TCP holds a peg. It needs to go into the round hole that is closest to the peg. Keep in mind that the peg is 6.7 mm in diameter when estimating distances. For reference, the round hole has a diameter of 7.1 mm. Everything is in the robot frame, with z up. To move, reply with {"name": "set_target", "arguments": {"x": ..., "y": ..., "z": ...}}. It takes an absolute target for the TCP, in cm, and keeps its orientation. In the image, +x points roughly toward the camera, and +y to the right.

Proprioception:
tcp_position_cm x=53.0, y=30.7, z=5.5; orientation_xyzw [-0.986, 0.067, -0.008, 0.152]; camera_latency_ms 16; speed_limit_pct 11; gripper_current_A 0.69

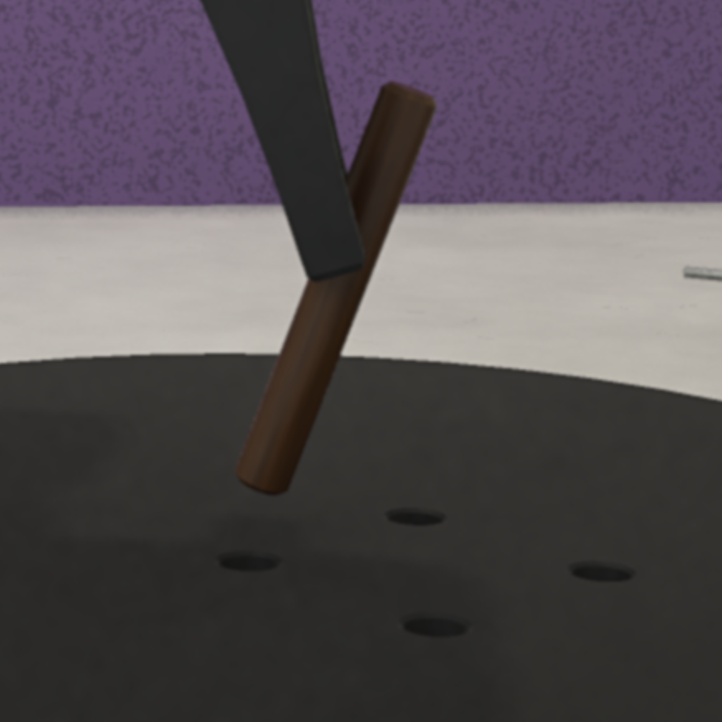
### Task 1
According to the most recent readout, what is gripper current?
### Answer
0.69 A
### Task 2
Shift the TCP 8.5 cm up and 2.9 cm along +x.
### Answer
{"name": "set_target", "arguments": {"x": 55.9, "y": 30.7, "z": 14.0}}
